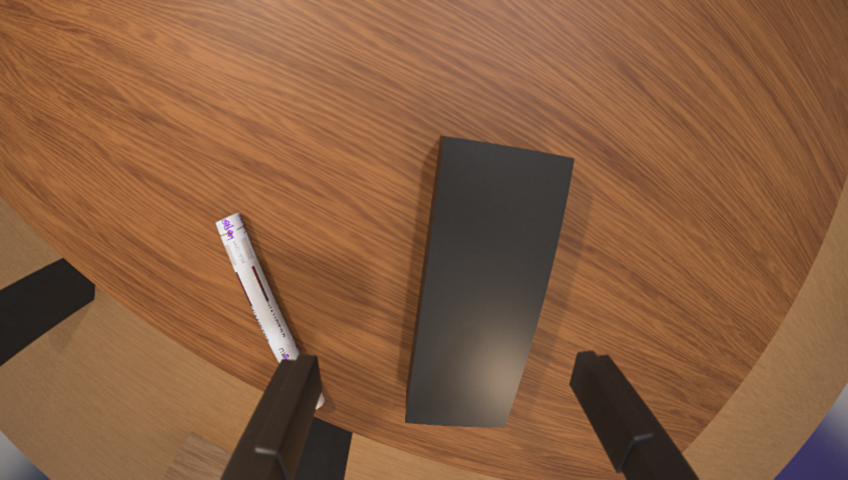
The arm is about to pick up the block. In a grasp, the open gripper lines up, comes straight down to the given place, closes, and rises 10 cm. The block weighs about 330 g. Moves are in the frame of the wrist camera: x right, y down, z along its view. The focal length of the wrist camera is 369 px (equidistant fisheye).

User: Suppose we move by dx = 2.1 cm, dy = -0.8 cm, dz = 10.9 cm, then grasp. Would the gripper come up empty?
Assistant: No.
